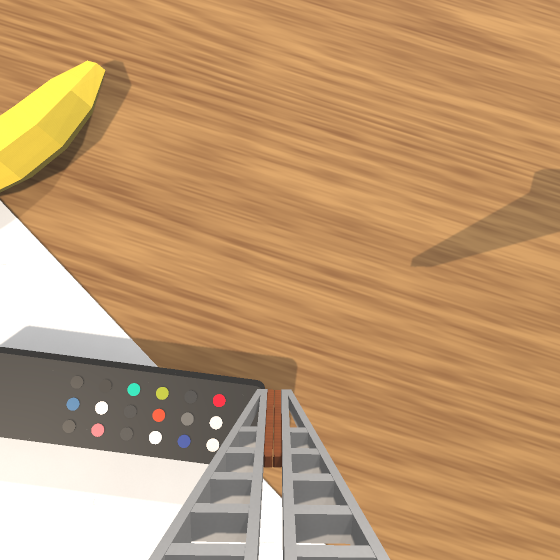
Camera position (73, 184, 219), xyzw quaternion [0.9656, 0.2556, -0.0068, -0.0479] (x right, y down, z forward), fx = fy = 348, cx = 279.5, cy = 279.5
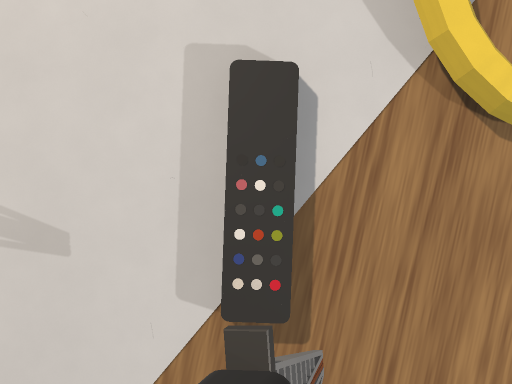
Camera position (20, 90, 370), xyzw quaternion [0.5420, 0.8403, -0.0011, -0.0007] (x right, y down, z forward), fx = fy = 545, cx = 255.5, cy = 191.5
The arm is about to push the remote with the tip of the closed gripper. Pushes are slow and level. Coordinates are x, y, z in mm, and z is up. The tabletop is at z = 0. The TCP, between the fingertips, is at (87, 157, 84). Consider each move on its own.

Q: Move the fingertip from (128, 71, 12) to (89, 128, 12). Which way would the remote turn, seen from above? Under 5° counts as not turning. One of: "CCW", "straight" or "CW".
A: CCW

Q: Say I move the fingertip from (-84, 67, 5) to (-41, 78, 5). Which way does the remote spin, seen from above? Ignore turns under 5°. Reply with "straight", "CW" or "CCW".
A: straight

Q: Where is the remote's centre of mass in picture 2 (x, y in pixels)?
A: (259, 191)

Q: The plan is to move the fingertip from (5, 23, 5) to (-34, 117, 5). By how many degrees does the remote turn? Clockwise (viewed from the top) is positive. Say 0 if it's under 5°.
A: 39

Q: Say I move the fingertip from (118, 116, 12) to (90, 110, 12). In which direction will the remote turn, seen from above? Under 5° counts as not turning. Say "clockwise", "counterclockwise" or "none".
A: none

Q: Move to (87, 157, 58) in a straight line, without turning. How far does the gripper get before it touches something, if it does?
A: All the way

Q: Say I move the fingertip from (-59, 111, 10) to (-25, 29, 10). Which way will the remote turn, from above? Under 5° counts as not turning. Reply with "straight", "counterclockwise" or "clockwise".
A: counterclockwise

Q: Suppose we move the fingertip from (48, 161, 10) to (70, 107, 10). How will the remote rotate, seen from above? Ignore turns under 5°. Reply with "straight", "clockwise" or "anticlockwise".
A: clockwise

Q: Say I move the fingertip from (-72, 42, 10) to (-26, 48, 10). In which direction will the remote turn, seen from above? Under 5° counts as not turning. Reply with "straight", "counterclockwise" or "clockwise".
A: counterclockwise

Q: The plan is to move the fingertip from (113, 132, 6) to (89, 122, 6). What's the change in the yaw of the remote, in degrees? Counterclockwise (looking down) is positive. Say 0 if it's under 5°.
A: 0

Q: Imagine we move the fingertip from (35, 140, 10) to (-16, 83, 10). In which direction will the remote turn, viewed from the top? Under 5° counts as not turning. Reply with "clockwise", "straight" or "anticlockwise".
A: anticlockwise

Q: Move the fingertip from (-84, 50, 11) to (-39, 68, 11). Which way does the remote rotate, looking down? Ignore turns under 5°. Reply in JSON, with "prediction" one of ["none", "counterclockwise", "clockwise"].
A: {"prediction": "none"}
